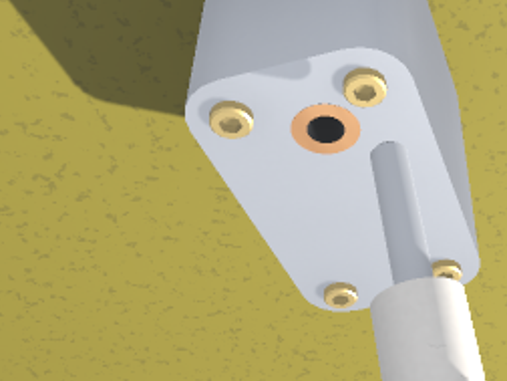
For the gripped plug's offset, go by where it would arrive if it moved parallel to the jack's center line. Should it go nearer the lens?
No
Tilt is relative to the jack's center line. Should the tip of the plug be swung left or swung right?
It should be swung right.
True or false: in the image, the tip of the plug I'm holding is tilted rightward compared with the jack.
False
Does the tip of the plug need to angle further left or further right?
Further right
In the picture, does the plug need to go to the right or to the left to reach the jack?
It needs to go to the left.
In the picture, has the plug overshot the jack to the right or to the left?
It has overshot to the right.
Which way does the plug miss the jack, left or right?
right
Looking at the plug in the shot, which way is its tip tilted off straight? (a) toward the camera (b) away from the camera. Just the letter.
a
